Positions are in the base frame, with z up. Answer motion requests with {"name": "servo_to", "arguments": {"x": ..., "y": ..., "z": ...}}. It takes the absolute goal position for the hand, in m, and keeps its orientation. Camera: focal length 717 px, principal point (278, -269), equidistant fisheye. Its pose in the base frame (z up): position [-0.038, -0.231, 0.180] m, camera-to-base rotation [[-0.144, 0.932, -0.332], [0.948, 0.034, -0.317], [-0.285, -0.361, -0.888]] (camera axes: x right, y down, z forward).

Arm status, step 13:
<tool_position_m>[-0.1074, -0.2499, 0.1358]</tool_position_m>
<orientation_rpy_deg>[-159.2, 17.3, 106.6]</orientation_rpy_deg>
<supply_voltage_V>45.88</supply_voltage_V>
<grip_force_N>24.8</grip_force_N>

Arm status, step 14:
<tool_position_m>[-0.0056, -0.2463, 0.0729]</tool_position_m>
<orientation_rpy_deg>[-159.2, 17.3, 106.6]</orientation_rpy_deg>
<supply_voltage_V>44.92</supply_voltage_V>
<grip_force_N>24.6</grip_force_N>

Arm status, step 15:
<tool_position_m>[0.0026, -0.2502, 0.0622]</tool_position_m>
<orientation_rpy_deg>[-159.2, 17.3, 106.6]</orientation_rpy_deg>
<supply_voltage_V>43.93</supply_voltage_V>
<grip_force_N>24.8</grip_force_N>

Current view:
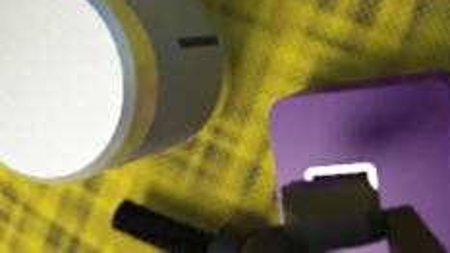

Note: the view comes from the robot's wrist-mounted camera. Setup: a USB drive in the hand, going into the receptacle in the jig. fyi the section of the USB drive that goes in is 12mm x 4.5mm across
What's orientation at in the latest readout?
[-159.2, 17.3, 106.6]
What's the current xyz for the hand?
[0.0026, -0.2502, 0.0622]
